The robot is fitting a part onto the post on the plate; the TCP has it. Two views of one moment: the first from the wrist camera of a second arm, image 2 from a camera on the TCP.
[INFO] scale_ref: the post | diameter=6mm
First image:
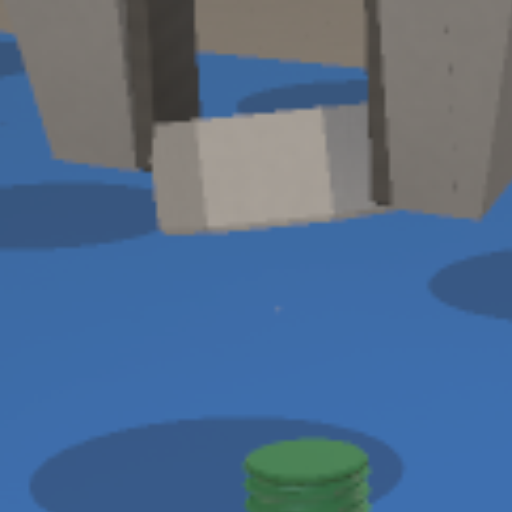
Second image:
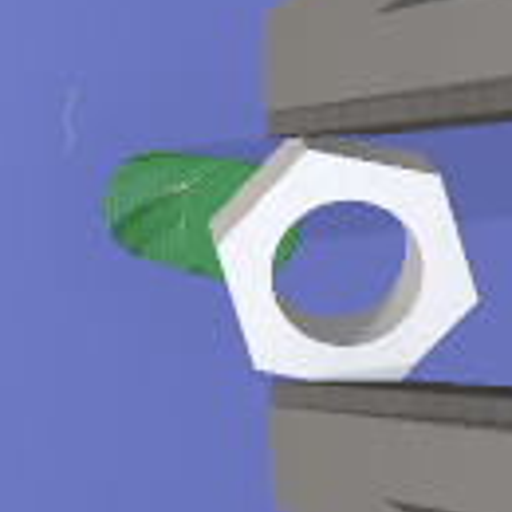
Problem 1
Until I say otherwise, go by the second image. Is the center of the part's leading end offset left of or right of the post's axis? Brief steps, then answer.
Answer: Leading end at [333, 246], post at [241, 223]
Gap along the axis ≈ 11.7 mm
Pushed straight on, it lands at [263, 231]
Its miss has a component of 21.7 px right
Scale that way ≈ 20.69 px/mm
Offset = 21.7 / 20.69 = 1.0 mm
=> Right
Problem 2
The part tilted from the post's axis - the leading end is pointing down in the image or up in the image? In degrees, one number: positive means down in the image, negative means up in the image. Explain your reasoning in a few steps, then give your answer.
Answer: Leading end at [333, 246]
10 mm back along its center line: [361, 301]
If it were straight, that would be at [403, 262]
The difference has a component of 39.3 px down in the image
At about 24.86 px/mm, that's 39.3 / 24.86 = 1.6 mm
Its tail end leans asin(1.6 / 10) = 9° that way, so its leading end points up in the image
=> -9
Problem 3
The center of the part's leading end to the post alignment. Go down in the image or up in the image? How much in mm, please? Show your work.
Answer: Leading end at [333, 246], post at [241, 223]
Gap along the axis ≈ 11.7 mm
Pushed straight on, it lands at [263, 231]
Its miss has a component of 8.7 px down in the image
Scale that way ≈ 21.04 px/mm
Offset = 8.7 / 21.04 = 0.4 mm
=> 0.4 mm up
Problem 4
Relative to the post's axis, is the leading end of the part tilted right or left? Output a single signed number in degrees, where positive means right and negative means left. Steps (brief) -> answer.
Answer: Leading end at [333, 246]
10 mm back along its center line: [361, 301]
If it were straight, that would be at [403, 262]
The difference has a component of 39.9 px left
At about 24.37 px/mm, that's 39.9 / 24.37 = 1.6 mm
Its tail end leans asin(1.6 / 10) = 9° that way, so its leading end points right
=> 9
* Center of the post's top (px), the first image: [306, 457]
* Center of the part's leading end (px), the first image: [281, 223]
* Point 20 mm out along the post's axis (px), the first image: [293, 43]
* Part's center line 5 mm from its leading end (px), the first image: [269, 115]
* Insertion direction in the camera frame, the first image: [-0.01, 0.97, 0.25]
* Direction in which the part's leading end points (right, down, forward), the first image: [0.10, 0.99, 0.06]
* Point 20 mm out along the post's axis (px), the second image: [365, 249]
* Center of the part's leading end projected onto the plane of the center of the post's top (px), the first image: [289, 463]
